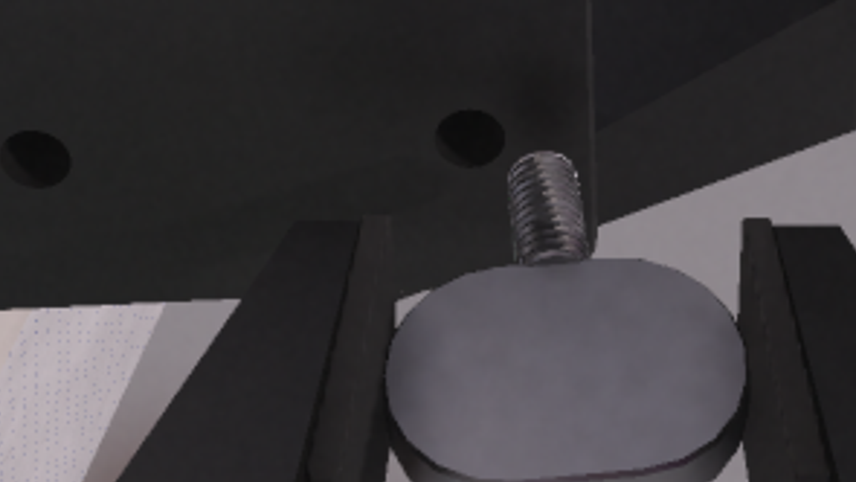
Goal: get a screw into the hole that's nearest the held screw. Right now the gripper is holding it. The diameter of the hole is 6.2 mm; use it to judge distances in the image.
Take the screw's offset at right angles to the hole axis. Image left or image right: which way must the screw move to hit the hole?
Image left
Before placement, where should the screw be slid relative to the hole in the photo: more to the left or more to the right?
It should be slid more to the left.
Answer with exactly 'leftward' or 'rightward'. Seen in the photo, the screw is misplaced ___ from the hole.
rightward
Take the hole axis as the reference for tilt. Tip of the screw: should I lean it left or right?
Right.
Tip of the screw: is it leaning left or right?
Left.
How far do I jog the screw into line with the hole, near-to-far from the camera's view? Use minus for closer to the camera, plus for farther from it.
-1 mm
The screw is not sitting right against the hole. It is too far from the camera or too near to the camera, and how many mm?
Too far from the camera, by 1 mm.
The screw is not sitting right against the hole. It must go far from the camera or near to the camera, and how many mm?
Near to the camera, by 1 mm.
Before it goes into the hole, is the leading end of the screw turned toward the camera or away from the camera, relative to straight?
toward
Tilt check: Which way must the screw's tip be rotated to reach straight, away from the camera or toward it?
The tip must be rotated 3.7° away from the camera.
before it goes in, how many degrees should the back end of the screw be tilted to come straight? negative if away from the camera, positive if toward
+3.7°
